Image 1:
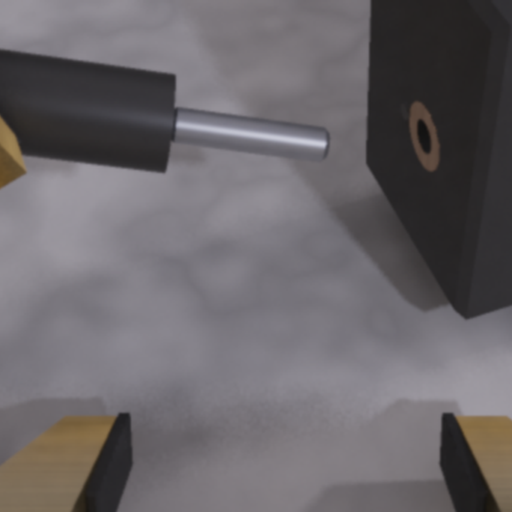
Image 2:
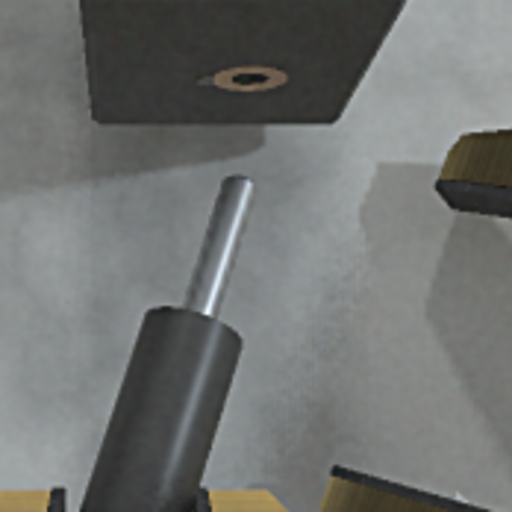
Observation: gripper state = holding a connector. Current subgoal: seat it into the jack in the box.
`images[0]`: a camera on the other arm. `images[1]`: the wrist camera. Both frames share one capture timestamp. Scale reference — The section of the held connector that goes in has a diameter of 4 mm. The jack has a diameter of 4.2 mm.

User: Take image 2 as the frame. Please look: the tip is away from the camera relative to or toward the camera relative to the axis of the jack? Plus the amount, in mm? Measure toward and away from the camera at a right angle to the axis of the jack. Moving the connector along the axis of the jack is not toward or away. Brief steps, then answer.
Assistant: Image 2: tip at [241, 182], jack at [249, 78]
Image 1: tip at [327, 145], jack at [424, 136]
Let g be the gap along the axis, d the offset away from image 2's camera, and s the offset to the right in image 2
s ≈ -0.9 mm
In image 2 it looks 10.6 mm out along the axis: 0.95 g + 0.3 d = 10.6
In image 1 it looks -2.0 mm across the axis (down is positive): 0.77 d + 0.64 s = -2.0
Solving: g = 11.7 mm, d = -1.8 mm
=> toward, 1.8 mm

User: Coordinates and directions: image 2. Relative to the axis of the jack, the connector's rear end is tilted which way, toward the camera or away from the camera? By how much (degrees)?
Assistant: toward, 16°
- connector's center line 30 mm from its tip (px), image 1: [60, 109]
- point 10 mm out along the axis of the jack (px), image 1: [344, 159]
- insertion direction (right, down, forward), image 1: [0.94, -0.30, 0.17]
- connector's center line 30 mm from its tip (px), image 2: [159, 436]
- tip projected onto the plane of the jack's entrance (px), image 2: [241, 73]
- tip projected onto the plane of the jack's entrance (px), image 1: [421, 118]
